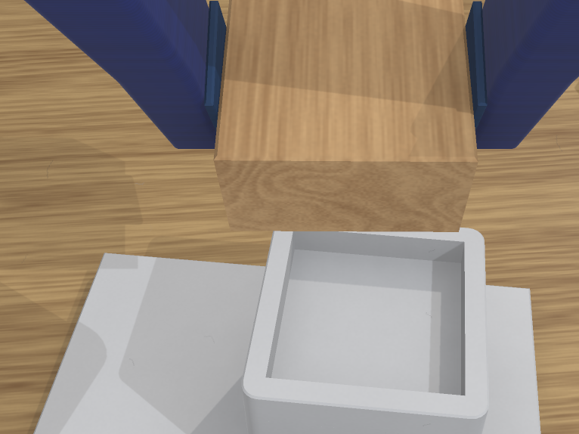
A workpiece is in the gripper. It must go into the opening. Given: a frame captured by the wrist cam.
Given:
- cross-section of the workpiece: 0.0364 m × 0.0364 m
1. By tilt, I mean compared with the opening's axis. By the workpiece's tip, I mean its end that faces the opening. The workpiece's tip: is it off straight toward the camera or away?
Away, by 15°.

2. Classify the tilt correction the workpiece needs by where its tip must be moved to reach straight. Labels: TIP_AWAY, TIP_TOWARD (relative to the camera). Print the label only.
TIP_TOWARD

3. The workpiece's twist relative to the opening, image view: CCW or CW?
CCW

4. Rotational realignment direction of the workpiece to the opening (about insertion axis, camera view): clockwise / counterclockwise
clockwise

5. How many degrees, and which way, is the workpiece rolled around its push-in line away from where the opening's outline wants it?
6° counterclockwise.

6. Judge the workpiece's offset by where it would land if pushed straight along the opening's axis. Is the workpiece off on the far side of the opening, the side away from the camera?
No

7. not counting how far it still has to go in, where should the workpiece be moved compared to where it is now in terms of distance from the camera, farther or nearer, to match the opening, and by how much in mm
farther, 1.4 mm

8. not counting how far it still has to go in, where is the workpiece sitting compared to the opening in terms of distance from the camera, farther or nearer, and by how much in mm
nearer, 1.4 mm

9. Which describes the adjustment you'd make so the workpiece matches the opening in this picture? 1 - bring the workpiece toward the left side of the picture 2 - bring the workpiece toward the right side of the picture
2
